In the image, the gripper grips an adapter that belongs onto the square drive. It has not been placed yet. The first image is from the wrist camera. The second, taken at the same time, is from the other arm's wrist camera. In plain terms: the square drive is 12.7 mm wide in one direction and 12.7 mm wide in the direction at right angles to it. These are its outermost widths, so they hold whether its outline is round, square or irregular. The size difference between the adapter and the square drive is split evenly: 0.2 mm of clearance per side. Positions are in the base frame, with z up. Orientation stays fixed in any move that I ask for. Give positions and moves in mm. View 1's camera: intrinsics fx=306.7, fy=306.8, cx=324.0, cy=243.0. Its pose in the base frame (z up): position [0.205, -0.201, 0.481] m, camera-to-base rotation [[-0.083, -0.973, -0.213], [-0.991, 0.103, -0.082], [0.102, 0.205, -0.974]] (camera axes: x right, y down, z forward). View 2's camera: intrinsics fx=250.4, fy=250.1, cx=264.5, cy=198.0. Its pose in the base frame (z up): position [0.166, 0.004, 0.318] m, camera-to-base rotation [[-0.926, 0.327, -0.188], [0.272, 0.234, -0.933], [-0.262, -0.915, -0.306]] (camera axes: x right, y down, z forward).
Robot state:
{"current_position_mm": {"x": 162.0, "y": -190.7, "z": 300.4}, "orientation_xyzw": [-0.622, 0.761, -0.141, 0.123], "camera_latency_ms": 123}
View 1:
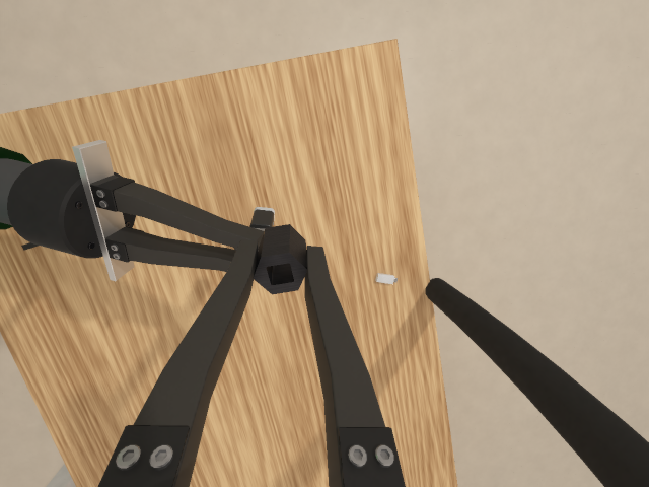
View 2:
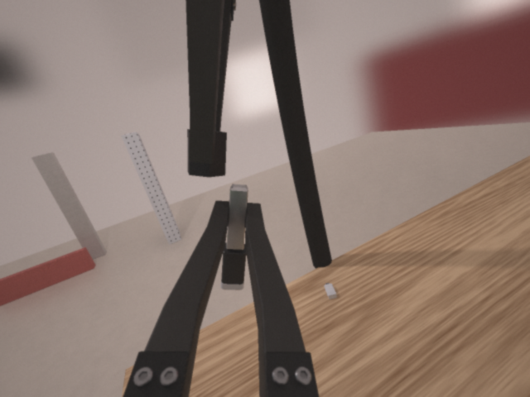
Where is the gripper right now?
{"x": 162.0, "y": -190.7, "z": 300.4}

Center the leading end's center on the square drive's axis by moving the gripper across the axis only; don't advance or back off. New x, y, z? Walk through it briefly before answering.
Now at {"x": 162.0, "y": -190.7, "z": 300.4}
Move by {"x": -20.0, "y": 22.6, "z": -8.9}
x: 162.0 - 20.0 = 142.0
y: -190.7 + 22.6 = -168.1
z: 300.4 - 8.9 = 291.5
Answer: {"x": 142.0, "y": -168.1, "z": 291.5}
